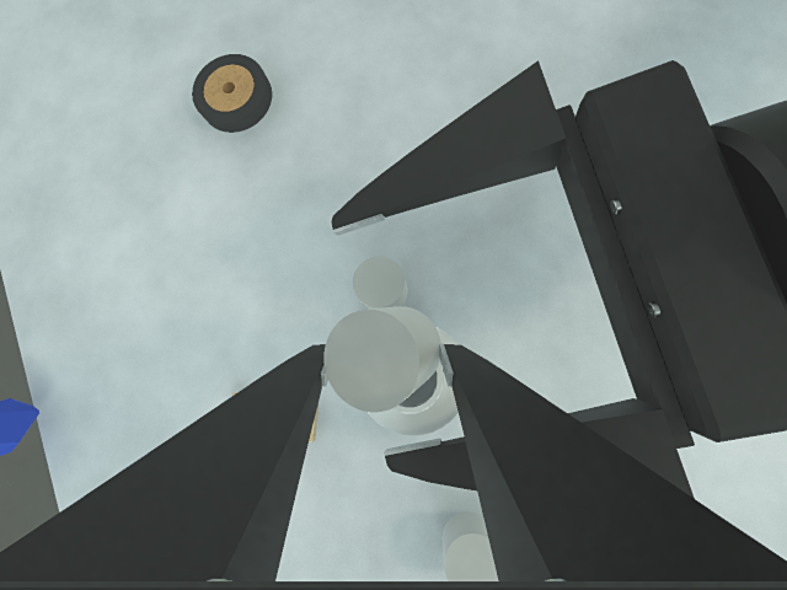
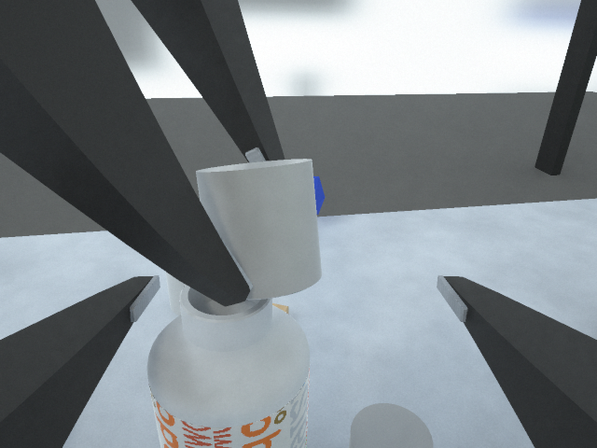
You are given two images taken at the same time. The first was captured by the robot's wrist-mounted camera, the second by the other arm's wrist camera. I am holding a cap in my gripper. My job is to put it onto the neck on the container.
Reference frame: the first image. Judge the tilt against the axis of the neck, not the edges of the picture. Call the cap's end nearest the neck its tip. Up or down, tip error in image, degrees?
Up 10°
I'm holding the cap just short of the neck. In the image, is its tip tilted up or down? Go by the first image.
Up
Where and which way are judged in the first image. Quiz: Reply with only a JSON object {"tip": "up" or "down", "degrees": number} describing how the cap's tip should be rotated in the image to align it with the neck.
{"tip": "down", "degrees": 10}
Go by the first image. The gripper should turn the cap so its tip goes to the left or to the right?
So the tip goes to the left.
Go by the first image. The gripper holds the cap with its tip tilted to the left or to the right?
The tip is tilted to the right.
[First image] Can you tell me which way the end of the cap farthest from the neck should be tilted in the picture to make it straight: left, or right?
Right
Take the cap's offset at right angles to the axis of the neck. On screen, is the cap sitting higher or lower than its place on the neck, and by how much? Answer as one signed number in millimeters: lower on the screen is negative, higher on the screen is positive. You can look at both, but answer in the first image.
+11.4 mm
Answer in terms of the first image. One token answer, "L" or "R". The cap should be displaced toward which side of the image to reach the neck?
R
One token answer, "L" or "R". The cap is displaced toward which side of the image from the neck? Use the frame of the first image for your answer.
L
